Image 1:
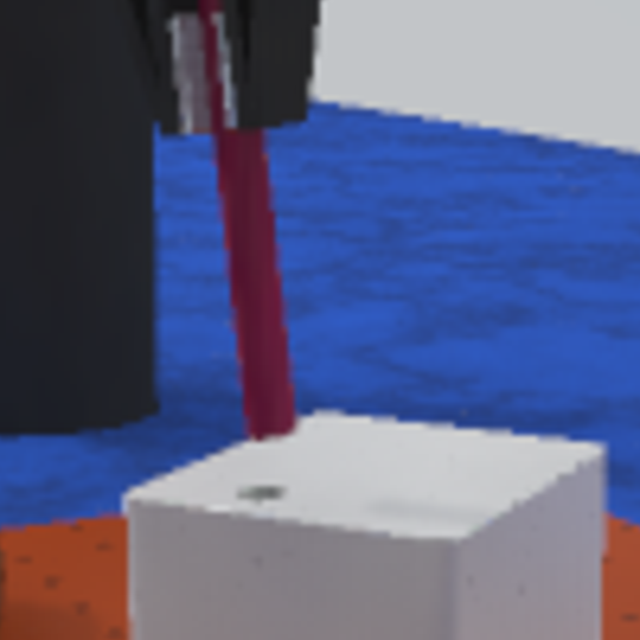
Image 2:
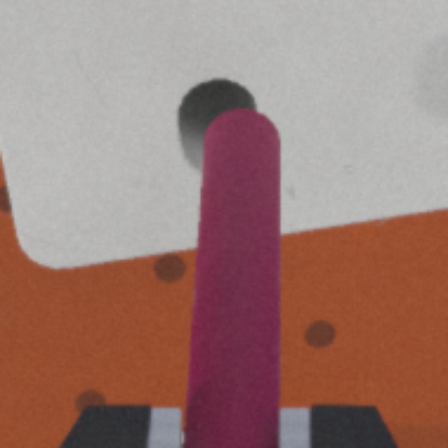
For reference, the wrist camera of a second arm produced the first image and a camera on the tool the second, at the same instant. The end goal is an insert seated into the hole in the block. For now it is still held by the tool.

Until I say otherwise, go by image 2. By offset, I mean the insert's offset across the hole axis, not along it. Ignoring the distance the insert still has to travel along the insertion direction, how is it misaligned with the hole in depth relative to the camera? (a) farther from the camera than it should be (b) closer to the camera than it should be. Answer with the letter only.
b
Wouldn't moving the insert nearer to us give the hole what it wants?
No
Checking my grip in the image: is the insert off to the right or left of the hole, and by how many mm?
Right, 1.3 mm
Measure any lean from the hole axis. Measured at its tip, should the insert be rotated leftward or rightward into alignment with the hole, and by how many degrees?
Leftward, 7°
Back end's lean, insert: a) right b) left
b
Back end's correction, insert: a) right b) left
a
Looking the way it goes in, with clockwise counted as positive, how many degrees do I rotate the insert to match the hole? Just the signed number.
-7
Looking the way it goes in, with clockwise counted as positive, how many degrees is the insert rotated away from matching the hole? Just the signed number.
+7
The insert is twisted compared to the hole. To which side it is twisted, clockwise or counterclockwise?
Clockwise
